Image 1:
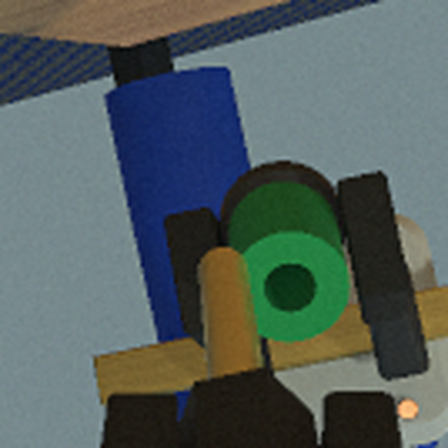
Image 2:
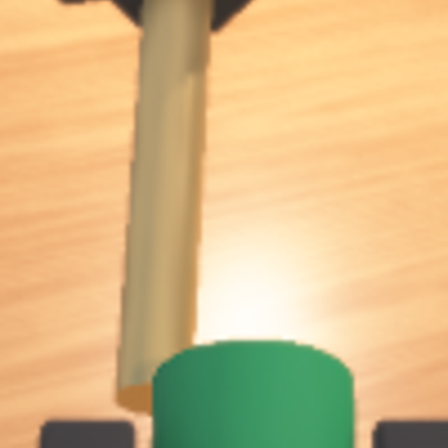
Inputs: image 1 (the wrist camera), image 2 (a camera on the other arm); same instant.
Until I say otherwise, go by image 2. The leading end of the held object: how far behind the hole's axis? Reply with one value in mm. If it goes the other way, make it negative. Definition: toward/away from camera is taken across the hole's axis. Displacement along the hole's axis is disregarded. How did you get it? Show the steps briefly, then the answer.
Image 2: tip at [153, 400], hole at [253, 384]
Image 1: tip at [222, 269], hole at [290, 287]
Let g be the gap along the axis, d the offset away from image 2's camera, and s the offset to the right in image 2
s ≈ -9.2 mm
In image 2 it looks -1.4 mm out along the axis: 0.9 g - 0.44 d - 0.01 s = -1.4
In image 1 it looks -4.0 mm out along the axis: 0.4 g - 0.91 d - 0.09 s = -4.0
Solving: g = 1.2 mm, d = 5.8 mm
So: 5.8
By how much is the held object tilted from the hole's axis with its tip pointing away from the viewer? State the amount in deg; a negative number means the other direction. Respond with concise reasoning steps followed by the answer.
Tip at [153, 400]
30 mm back along its center line: [170, 125]
If it were straight, that would be at [159, 131]
The difference has a component of 6.0 px toward the viewer
At about 5.51 px/mm, that's 6.0 / 5.51 = 1.1 mm
Its back end leans asin(1.1 / 30) = 2° that way, so its tip points away from the viewer
So: 2
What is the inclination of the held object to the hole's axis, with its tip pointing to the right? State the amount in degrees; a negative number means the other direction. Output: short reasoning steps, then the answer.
Tip at [153, 400]
30 mm back along its center line: [170, 125]
If it were straight, that would be at [159, 131]
The difference has a component of 10.3 px to the right
At about 9.91 px/mm, that's 10.3 / 9.91 = 1.0 mm
Its back end leans asin(1.0 / 30) = 2° that way, so its tip points to the left
So: -2
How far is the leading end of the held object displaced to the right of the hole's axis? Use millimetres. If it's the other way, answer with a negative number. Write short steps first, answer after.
Tip at [153, 400], hole at [253, 384]
Gap along the axis ≈ 1.1 mm
Pushed straight in, it lands at [152, 411]
Its miss has a component of 100.3 px to the left
Scale that way ≈ 10.96 px/mm
Offset = 100.3 / 10.96 = 9.2 mm
So: -9.2
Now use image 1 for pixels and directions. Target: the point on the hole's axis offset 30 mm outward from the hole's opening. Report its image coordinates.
[301, 377]
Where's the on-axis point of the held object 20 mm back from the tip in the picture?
[230, 329]
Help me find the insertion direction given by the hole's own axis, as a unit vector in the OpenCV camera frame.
[-0.01, -0.35, 0.94]
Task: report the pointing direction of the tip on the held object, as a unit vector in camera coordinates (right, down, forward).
[-0.05, -0.38, 0.92]
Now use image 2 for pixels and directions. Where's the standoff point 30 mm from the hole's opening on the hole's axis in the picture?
[251, 109]
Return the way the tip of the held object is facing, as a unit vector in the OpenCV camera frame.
[-0.04, 0.85, -0.52]
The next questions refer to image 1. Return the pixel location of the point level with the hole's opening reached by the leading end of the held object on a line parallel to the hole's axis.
[222, 266]
